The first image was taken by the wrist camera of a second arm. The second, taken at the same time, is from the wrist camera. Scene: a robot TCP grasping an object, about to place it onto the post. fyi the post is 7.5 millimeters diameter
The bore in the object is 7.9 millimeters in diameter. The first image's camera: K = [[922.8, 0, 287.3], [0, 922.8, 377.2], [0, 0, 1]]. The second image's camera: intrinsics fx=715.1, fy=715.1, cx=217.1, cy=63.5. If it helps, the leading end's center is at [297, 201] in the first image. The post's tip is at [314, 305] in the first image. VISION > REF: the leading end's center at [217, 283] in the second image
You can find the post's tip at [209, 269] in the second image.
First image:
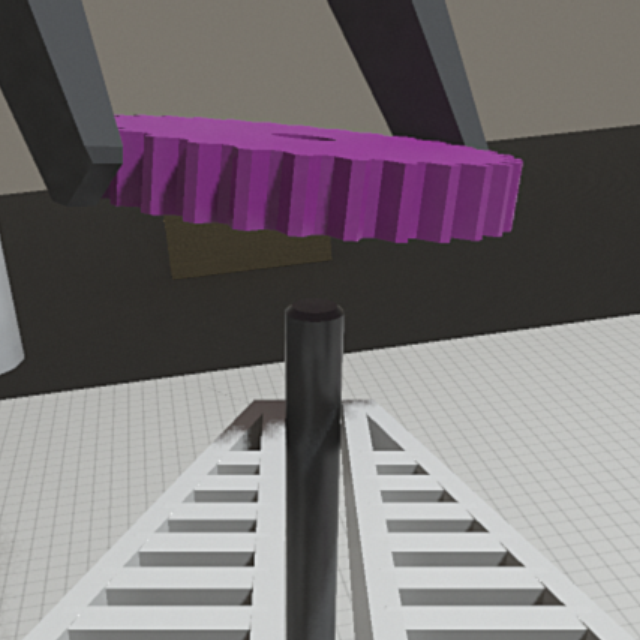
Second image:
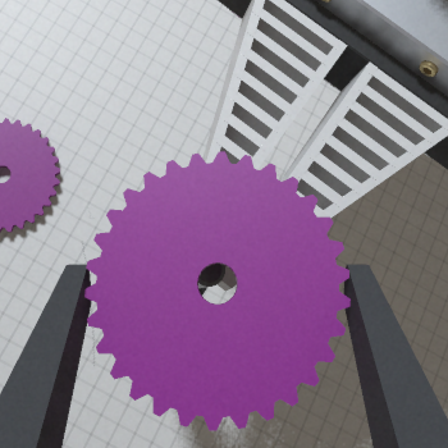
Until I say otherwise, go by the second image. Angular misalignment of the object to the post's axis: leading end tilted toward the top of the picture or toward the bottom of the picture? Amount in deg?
1° up

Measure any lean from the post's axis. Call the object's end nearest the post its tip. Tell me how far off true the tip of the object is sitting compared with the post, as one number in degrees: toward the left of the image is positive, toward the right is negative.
-7°

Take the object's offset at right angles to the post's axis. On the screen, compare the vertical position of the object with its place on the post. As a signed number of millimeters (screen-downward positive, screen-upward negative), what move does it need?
-3 mm
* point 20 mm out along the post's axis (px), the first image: [316, 144]
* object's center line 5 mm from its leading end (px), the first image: [301, 159]
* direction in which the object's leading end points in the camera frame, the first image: [-0.09, 0.95, 0.31]
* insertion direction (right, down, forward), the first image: [0.00, 0.92, 0.40]
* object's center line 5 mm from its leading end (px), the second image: [217, 283]
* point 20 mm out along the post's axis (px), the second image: [221, 265]
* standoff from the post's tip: 13 mm
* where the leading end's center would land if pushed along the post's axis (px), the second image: [210, 285]
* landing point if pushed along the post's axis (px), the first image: [297, 298]

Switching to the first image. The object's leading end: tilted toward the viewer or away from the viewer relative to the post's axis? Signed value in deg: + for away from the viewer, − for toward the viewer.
-5
